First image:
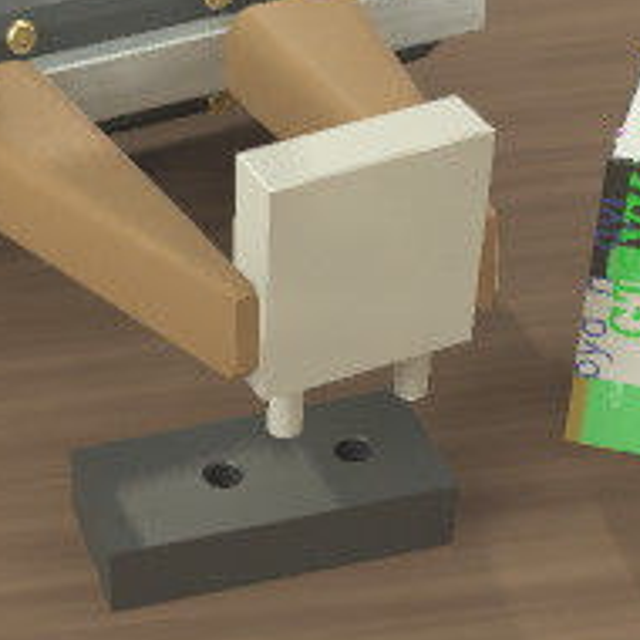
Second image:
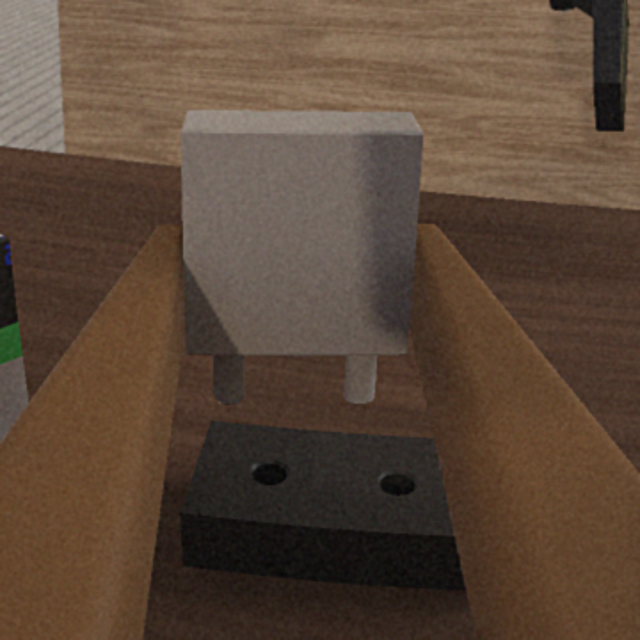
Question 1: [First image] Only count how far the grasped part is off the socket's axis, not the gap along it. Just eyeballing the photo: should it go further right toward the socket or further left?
It should go further left.

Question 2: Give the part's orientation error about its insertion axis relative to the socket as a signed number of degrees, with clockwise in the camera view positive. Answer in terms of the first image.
-8°

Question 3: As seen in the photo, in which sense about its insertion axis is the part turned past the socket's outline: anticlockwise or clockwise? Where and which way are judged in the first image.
anticlockwise

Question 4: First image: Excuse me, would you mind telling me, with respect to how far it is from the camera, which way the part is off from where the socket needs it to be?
Too near the camera
